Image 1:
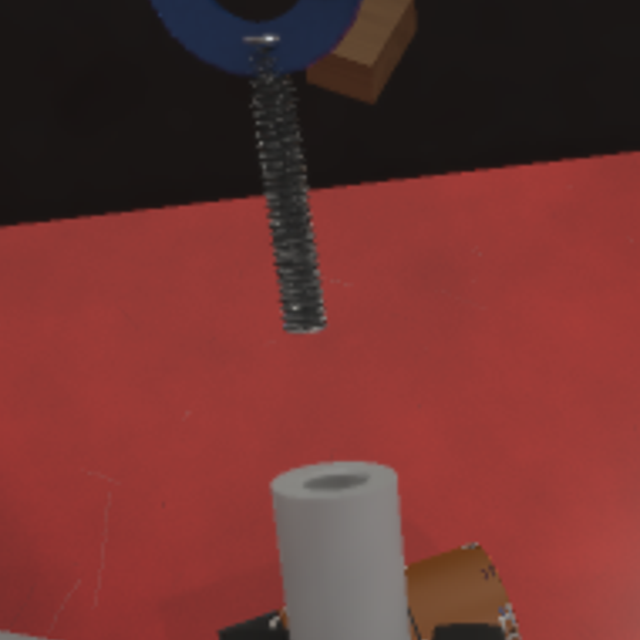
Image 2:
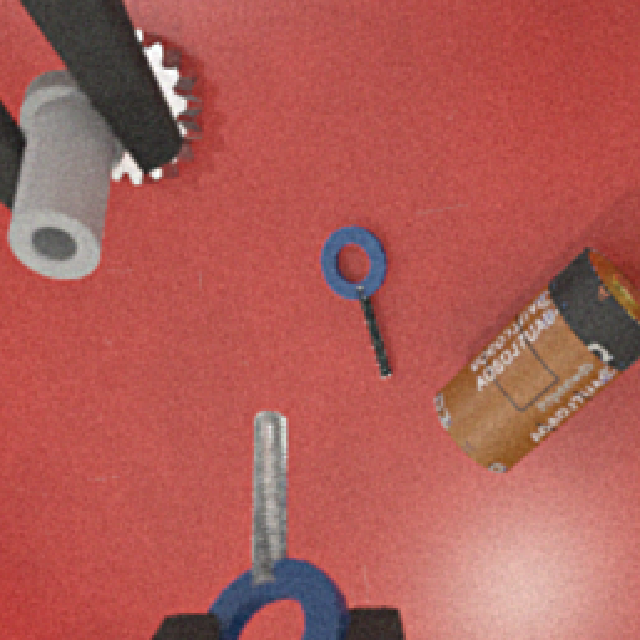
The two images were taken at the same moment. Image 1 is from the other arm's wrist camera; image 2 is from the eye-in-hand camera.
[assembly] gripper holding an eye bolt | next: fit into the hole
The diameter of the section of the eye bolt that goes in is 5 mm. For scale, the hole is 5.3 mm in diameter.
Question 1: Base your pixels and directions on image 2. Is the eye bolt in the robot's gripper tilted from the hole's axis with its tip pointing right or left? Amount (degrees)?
0°
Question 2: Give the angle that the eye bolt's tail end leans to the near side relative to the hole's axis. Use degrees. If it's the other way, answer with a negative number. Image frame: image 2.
+2
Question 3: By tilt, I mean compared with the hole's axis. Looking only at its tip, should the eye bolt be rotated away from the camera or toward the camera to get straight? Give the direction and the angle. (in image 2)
Toward the camera, 2°
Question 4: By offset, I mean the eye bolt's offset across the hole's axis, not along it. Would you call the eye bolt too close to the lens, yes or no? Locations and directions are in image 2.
No
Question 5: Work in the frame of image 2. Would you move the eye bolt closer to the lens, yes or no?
Yes
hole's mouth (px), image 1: (334, 479)
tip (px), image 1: (306, 329)
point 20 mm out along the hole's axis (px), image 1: (308, 235)
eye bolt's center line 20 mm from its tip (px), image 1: (278, 135)
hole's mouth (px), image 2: (55, 246)
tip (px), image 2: (270, 420)
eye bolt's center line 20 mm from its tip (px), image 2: (269, 531)
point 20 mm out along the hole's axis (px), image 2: (33, 369)
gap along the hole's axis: 6 mm
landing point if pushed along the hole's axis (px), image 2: (270, 387)
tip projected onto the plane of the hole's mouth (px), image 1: (312, 387)
